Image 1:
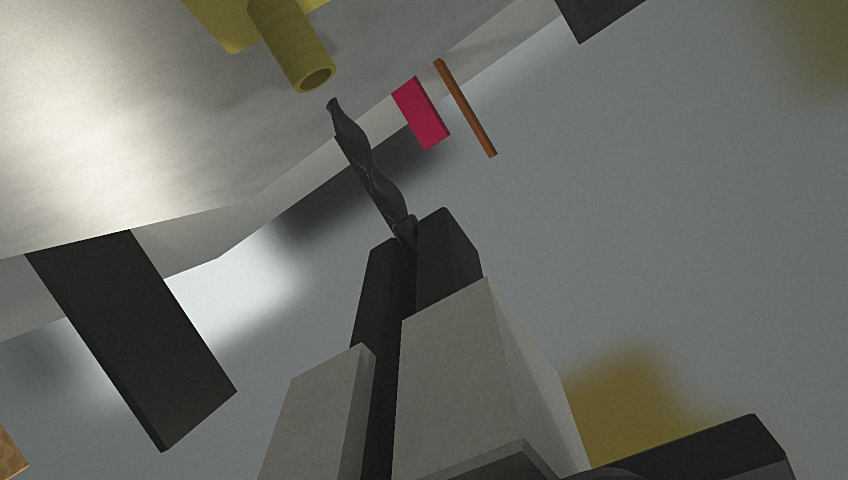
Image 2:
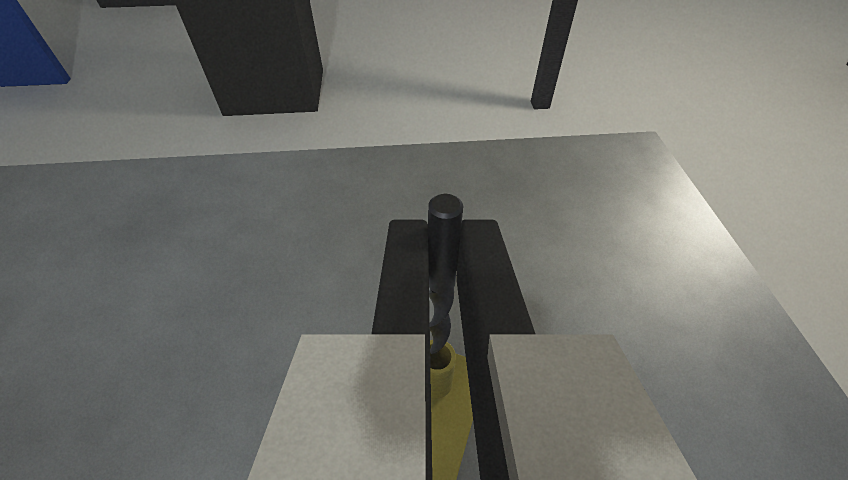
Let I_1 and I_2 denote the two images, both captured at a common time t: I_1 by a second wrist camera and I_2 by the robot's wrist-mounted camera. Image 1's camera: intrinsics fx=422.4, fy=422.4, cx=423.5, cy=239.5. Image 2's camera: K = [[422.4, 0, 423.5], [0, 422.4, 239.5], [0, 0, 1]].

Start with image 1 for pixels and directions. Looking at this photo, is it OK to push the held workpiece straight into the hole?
Yes. It's lined up and straight, so slide it straight in.
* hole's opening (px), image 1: [316, 79]
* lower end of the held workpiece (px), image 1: [331, 103]
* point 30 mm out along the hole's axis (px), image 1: [362, 154]
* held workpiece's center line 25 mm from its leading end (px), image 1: [369, 165]
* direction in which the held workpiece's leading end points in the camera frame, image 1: [-0.52, -0.85, -0.07]
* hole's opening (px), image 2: [437, 356]
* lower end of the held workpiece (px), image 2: [437, 345]
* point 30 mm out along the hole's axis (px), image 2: [439, 322]
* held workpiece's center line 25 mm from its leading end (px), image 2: [439, 316]
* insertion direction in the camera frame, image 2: [0.00, 0.64, 0.77]
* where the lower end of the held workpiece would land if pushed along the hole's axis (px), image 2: [437, 355]
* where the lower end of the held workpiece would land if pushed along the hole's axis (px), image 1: [316, 79]
